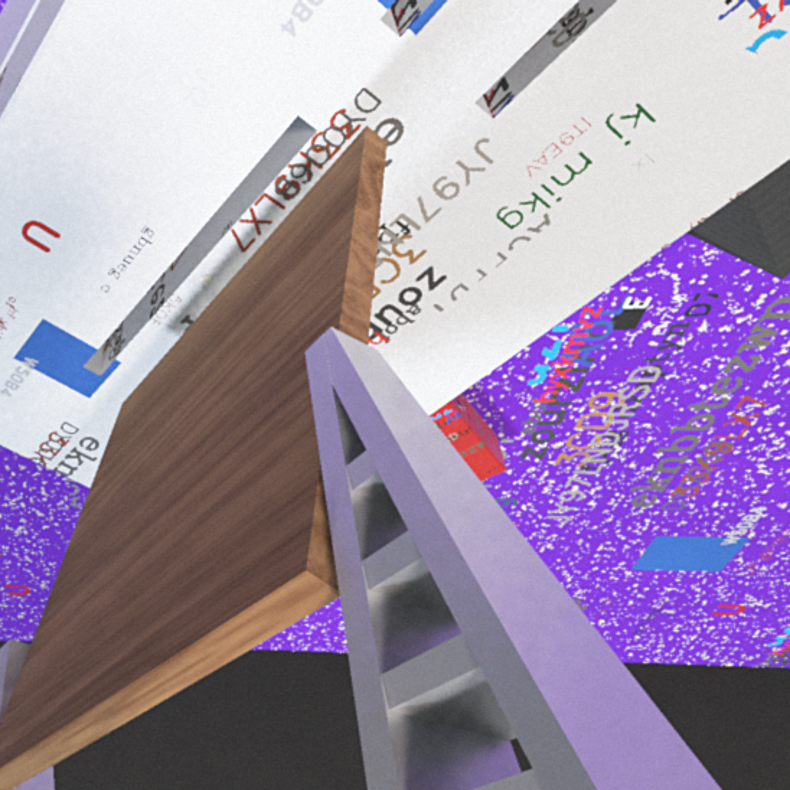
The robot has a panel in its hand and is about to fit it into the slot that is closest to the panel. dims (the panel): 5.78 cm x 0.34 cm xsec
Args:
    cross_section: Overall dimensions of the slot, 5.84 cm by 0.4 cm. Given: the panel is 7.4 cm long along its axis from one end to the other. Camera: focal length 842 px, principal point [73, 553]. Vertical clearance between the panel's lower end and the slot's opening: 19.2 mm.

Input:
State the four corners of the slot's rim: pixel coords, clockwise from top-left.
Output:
[297, 114], [318, 130], [100, 376], [83, 366]
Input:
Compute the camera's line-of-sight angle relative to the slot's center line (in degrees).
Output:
34.2
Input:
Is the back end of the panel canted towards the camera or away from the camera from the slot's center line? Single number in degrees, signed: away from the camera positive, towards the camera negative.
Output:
-4.8
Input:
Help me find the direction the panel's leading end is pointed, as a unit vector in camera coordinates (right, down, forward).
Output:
[0.27, -0.74, 0.62]
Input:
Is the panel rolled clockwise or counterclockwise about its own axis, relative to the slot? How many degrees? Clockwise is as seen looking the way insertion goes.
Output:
3.0° counterclockwise
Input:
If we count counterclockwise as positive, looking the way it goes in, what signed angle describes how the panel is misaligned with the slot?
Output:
3.0°
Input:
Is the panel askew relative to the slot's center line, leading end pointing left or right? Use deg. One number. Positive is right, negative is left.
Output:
10.4
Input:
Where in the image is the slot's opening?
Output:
[184, 264]
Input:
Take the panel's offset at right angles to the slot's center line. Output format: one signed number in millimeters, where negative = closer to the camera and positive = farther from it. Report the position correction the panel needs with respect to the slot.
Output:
7.4
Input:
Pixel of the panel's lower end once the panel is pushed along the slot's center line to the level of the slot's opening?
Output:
[229, 221]
